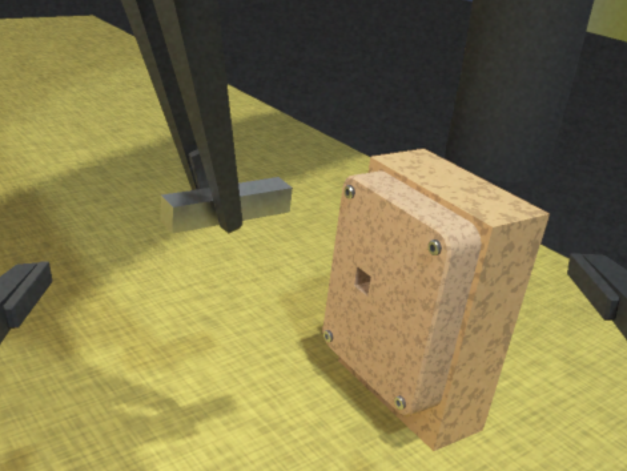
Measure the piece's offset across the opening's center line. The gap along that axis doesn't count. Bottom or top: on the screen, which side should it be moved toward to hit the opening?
bottom

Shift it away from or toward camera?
Away

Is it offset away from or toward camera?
Toward

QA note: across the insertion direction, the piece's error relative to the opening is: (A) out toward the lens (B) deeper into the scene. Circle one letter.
A
